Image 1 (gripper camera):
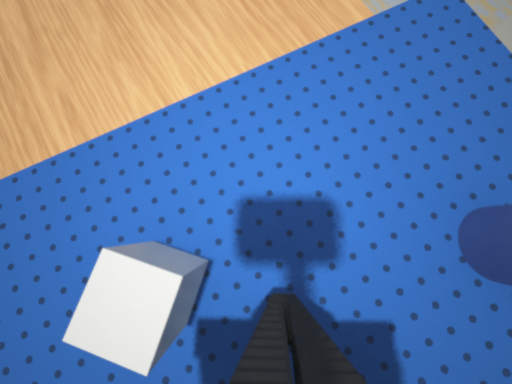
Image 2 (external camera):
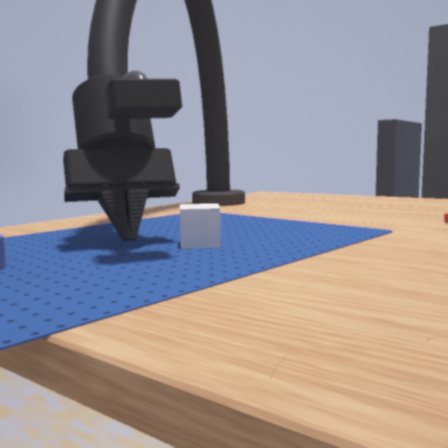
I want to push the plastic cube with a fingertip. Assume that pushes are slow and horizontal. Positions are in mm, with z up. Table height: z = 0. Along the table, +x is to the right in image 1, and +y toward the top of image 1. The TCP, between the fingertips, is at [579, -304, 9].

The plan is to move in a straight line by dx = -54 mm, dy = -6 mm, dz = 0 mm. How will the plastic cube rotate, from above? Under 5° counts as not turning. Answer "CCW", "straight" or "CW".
CW

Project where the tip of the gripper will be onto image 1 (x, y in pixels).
[177, 307]

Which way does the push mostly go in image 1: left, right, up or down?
left

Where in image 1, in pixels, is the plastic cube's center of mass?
[150, 292]

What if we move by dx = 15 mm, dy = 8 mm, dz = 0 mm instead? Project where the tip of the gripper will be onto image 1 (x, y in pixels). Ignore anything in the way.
[312, 279]

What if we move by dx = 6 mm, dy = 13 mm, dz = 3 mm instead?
[294, 270]
